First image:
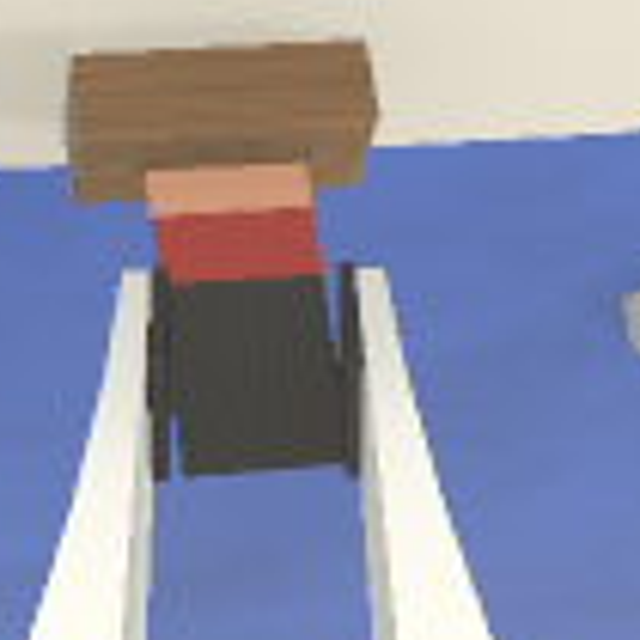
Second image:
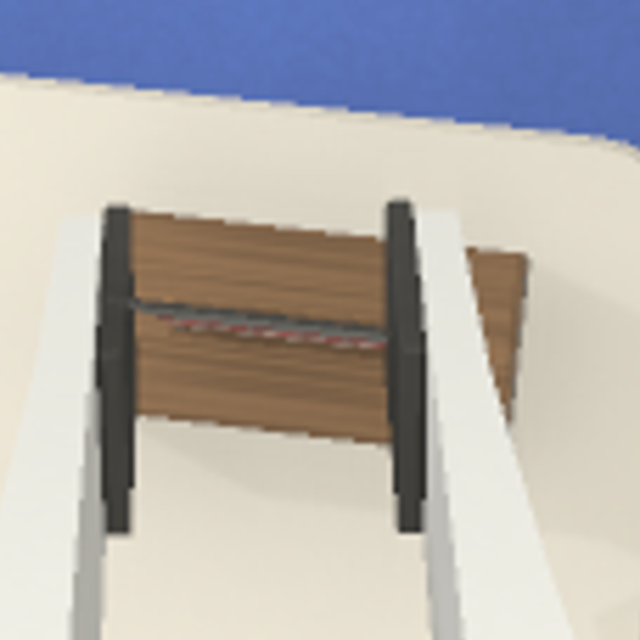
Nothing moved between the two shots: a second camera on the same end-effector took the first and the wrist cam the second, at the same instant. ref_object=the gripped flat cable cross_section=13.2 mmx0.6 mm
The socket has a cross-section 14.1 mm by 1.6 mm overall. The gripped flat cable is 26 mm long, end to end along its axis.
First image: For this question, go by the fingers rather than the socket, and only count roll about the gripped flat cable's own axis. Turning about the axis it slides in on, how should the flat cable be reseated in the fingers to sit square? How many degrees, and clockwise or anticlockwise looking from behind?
8 degrees anticlockwise
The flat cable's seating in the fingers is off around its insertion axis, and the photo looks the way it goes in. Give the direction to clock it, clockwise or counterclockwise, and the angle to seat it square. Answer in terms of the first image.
counterclockwise, 8°
